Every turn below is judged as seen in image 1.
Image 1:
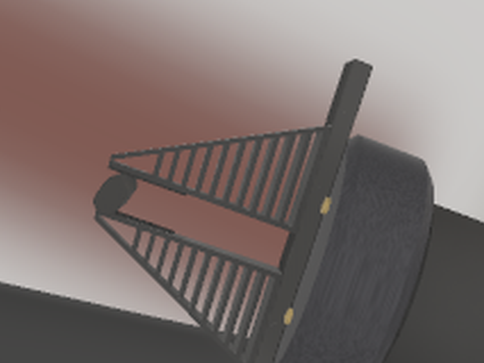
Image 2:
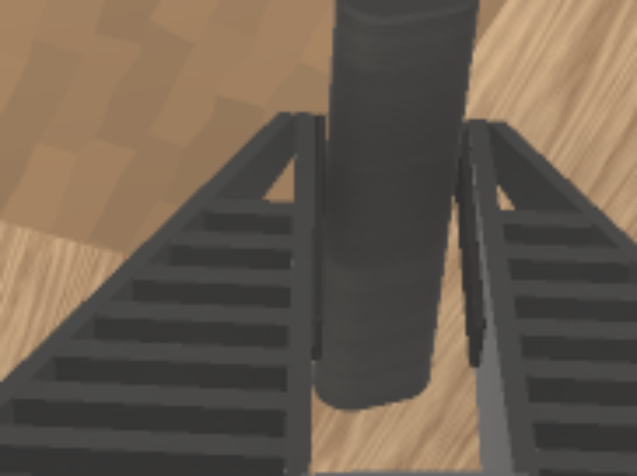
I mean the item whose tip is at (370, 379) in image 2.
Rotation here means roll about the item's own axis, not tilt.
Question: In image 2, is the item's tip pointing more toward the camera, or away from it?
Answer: away

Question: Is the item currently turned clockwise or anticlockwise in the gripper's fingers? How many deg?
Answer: 19° clockwise

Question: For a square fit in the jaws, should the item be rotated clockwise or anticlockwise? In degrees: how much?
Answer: 19° anticlockwise
